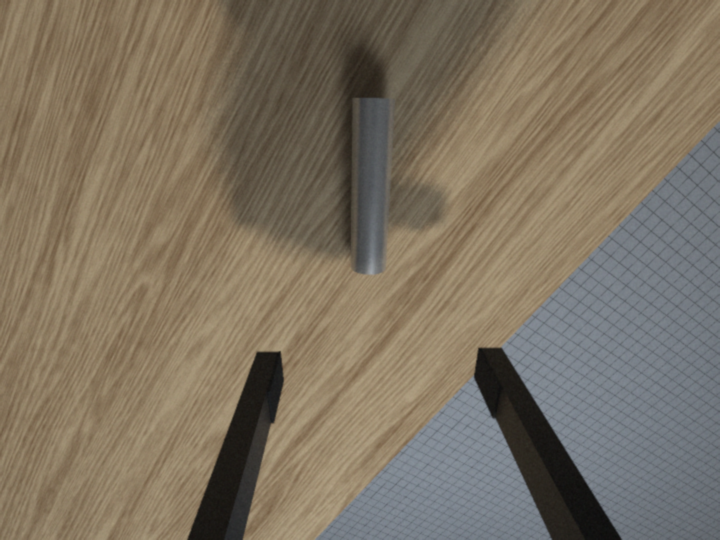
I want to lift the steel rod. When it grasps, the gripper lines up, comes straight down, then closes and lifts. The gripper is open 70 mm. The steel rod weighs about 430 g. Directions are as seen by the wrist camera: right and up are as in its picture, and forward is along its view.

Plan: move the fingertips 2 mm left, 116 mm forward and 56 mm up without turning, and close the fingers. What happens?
It slips out of the fingers as they lift.

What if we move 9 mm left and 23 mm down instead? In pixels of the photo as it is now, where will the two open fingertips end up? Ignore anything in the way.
[257, 429] and [450, 425]

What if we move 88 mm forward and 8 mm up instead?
[313, 315] and [430, 313]

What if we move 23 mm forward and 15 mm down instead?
[294, 387] and [458, 384]

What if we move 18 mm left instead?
[233, 366] and [427, 362]

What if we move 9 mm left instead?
[257, 366] and [450, 362]

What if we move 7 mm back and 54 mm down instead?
[278, 529] and [481, 523]

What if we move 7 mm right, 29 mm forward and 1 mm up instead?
[311, 346] and [470, 343]

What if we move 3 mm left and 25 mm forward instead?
[288, 350] and [451, 348]
